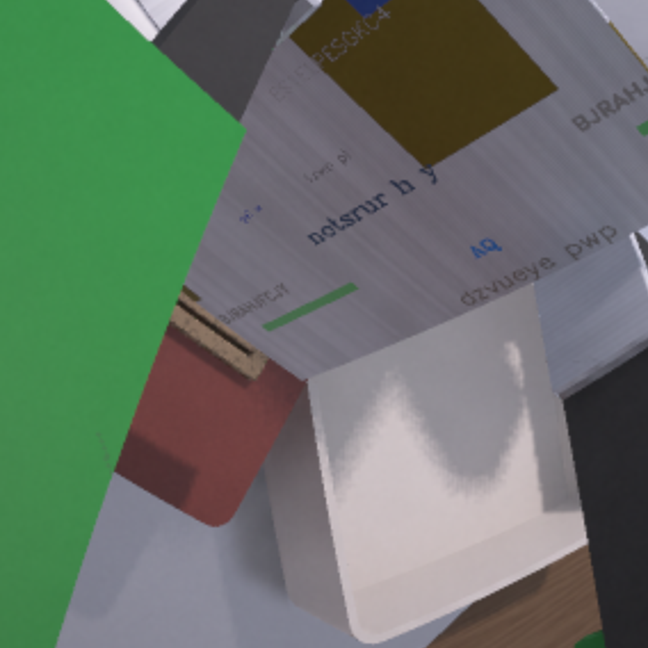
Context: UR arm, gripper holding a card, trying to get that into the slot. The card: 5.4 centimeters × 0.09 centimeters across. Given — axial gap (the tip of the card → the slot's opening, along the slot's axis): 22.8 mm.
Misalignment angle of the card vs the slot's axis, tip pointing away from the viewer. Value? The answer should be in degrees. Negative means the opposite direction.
-16

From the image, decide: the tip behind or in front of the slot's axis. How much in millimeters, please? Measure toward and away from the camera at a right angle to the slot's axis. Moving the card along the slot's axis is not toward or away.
0 mm

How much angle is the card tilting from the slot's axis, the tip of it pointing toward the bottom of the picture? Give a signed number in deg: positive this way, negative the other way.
14

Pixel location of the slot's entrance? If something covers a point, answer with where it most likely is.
(149, 280)

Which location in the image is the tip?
(189, 296)

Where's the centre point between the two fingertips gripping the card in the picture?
(449, 129)

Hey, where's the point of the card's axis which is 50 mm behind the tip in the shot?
(394, 175)

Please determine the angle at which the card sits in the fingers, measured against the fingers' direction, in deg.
78°

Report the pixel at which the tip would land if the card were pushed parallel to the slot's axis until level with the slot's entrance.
(150, 299)

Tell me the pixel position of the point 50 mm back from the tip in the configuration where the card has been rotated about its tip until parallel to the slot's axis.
(337, 279)

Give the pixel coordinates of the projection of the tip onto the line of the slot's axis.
(188, 274)

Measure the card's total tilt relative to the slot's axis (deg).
21°
